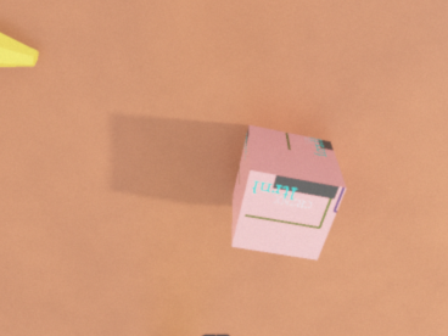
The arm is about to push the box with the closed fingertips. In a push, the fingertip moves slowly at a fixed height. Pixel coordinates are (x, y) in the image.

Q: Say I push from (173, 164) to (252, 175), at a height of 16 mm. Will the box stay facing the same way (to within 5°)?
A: Yes
